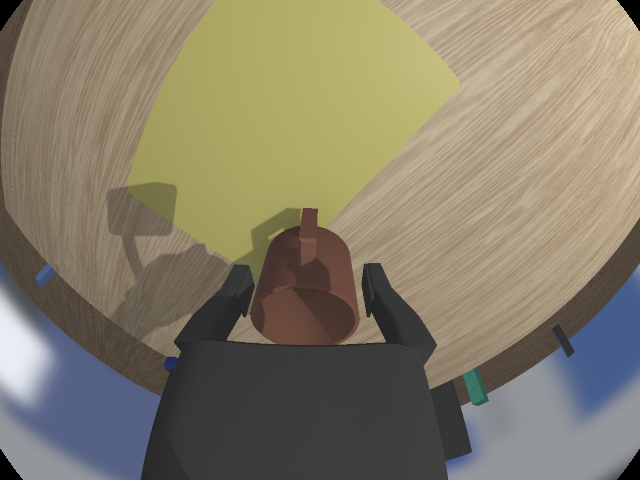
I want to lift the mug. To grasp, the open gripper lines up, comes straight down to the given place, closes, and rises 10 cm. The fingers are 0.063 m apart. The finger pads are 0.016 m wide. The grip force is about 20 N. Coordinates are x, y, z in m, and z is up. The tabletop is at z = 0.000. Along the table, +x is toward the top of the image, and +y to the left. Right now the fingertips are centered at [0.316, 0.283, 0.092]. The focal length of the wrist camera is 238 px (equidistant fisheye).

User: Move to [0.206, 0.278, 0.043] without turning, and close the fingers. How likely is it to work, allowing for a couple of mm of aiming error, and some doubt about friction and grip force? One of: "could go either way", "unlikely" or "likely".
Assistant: unlikely

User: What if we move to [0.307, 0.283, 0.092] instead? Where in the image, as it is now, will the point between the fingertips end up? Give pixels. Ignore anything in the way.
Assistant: [307, 286]

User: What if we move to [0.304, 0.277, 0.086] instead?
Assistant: [317, 282]

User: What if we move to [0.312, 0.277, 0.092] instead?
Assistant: [317, 280]

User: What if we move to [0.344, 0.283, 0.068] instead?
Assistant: [307, 210]
